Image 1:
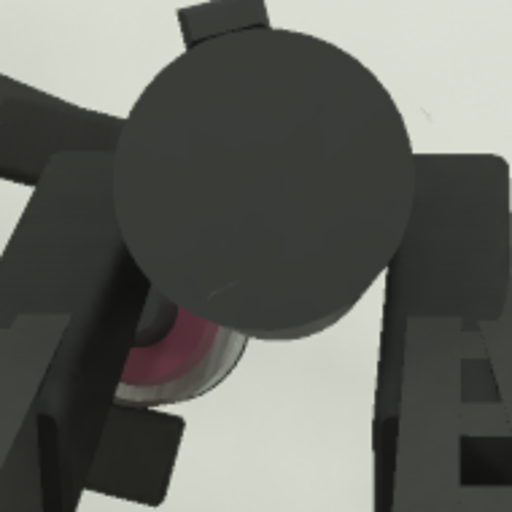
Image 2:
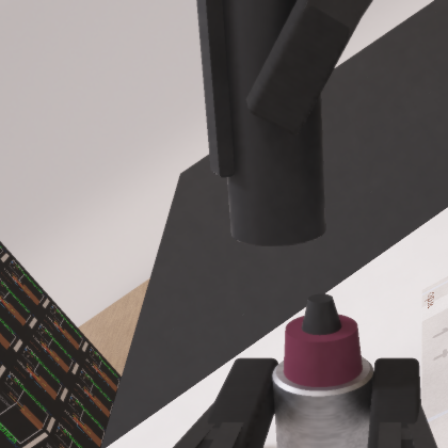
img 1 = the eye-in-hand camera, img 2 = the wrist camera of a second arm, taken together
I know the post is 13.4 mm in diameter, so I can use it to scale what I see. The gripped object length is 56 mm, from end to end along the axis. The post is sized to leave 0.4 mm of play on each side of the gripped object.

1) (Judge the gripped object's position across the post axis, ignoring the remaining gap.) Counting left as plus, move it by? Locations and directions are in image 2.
-6.4 mm

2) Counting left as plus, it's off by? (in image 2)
6.4 mm

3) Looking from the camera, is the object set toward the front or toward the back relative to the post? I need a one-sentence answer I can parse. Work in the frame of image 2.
It is set toward the back.

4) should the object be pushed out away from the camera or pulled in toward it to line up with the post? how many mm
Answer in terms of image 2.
pulled in toward the camera, 11.6 mm
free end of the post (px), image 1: (134, 307)
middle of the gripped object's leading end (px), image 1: (279, 239)
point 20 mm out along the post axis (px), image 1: (111, 299)
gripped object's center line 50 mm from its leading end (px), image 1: (266, 186)
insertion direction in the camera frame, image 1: [-0.07, 0.23, 0.97]
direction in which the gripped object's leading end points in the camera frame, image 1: [-0.07, 0.23, 0.97]
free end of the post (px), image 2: (320, 298)
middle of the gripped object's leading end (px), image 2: (278, 232)
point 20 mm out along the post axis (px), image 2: (316, 178)
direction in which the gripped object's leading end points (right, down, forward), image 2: [0.00, 0.94, 0.33]
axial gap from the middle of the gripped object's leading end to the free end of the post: 8.0 mm
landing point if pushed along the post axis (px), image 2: (281, 276)
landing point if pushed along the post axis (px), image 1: (281, 245)
